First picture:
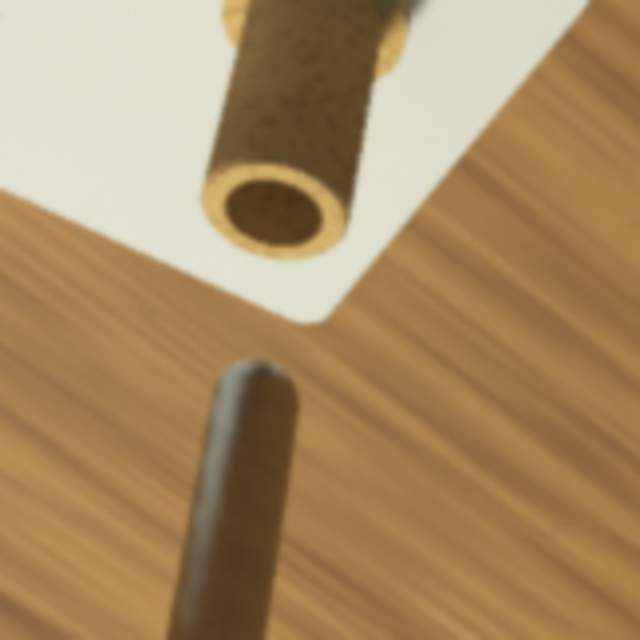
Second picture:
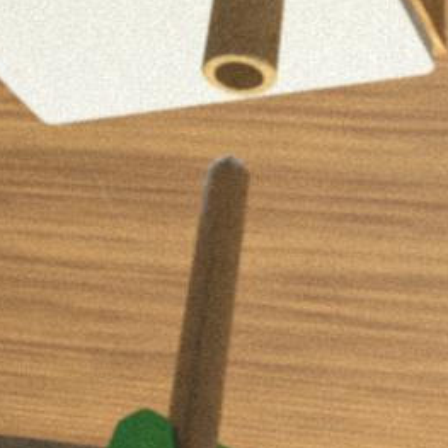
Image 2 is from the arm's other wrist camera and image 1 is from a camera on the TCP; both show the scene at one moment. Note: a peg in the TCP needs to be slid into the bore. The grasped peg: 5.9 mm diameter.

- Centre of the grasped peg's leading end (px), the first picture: [261, 370]
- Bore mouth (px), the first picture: [273, 213]
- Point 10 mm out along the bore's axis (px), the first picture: [250, 323]
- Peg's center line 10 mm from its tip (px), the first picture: [239, 496]
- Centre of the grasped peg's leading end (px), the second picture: [230, 159]
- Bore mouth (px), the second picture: [238, 76]
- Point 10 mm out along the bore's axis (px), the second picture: [230, 137]
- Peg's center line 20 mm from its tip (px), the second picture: [209, 306]
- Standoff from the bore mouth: 14.2 mm
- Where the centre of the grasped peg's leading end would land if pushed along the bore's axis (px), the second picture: [242, 70]
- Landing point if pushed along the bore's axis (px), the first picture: [293, 210]
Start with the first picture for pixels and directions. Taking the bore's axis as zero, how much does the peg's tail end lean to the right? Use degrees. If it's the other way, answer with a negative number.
1
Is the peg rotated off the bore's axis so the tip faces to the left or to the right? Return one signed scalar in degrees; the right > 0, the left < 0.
-1
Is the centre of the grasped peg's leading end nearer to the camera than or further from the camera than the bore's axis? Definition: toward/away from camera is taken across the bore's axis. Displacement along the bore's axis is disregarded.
Nearer
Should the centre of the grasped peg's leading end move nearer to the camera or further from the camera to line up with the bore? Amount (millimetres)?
0.8 mm further
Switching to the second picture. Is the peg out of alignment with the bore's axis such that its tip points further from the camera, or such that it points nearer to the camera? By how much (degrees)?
3 degrees further
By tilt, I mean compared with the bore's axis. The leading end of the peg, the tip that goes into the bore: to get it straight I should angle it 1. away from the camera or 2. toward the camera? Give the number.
2
